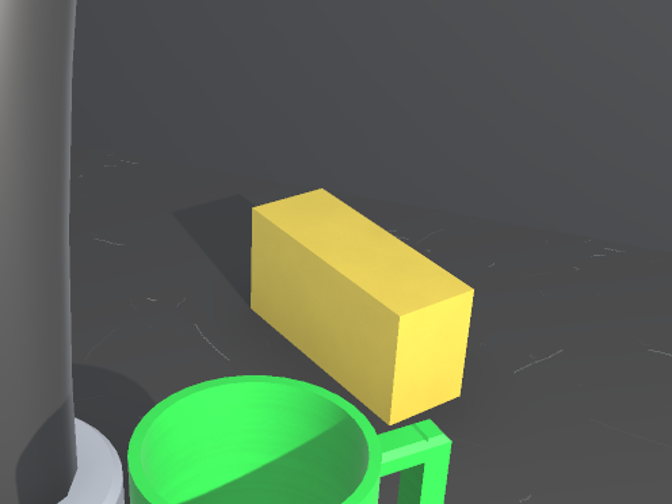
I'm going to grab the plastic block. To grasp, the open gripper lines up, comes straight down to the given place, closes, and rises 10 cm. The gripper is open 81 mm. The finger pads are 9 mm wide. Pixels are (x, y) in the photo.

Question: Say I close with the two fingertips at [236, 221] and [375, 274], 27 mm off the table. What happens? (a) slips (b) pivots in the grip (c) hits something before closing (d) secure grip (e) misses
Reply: c
